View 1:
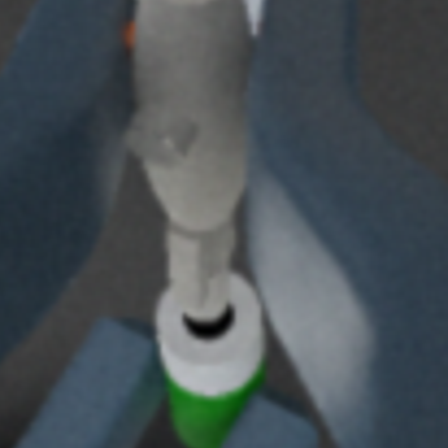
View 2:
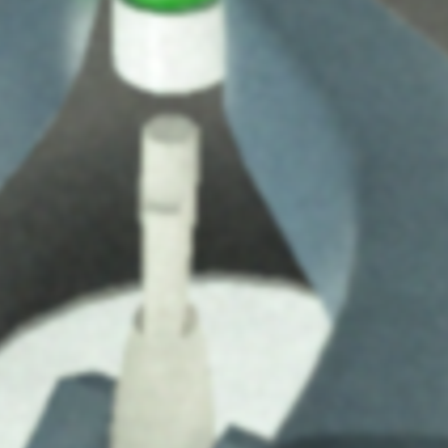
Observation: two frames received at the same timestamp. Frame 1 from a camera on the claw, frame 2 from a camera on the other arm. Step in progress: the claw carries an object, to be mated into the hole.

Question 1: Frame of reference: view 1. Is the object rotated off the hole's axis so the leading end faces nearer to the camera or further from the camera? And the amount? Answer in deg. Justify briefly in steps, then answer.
If it were straight, the object would be seen about 26° from end-on
It's seen about 25° from end-on
Its rear end leans 26 - 25 = 1° nearer to the camera, so its leading end points further from the camera
So: Further, 1°
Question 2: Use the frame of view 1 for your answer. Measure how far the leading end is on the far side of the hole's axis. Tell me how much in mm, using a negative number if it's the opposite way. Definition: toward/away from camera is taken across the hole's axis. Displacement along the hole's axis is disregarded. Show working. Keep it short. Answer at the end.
View 1: leading end at (204, 298), hole at (209, 316)
View 2: leading end at (170, 129), hole at (175, 57)
Let g be the gap along the axis, d the offset away from view 1's camera, and s the offset to the right in view 1
s ≈ -0.2 mm
In view 1 it looks 1.6 mm out along the axis: 0.42 g + 0.91 d = 1.6
In view 2 it looks 5.8 mm out along the axis: 0.85 g - 0.39 d - 0.35 s = 5.8
Solving: g = 6.2 mm, d = -1.1 mm
So: -1.1
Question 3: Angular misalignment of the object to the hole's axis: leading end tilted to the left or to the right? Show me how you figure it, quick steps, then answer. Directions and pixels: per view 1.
Leading end at (204, 298)
30 mm back along its center line: (197, 133)
If it were straight, that would be at (184, 128)
The difference has a component of 12.7 px to the right
At about 12.87 px/mm, that's 12.7 / 12.87 = 1.0 mm
Its rear end leans asin(1.0 / 30) = 2° that way, so its leading end points to the left
So: Left
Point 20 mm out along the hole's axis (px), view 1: (197, 215)
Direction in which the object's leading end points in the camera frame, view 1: [-0.03, 0.62, 0.78]
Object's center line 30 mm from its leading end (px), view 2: (164, 418)
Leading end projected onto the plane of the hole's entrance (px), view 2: (168, 64)
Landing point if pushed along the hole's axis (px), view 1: (208, 328)
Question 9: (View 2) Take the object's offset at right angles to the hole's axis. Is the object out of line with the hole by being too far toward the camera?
Yes
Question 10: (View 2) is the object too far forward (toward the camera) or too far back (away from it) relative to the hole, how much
too far forward, 1.0 mm
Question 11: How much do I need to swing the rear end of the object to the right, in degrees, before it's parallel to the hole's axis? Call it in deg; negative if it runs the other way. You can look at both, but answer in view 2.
2
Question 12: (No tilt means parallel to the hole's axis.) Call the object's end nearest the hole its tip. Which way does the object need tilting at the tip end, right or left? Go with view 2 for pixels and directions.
Left
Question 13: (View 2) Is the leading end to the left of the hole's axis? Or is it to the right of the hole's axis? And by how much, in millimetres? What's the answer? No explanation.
Left, 0.6 mm
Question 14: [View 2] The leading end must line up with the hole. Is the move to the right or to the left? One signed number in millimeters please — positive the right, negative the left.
0.6
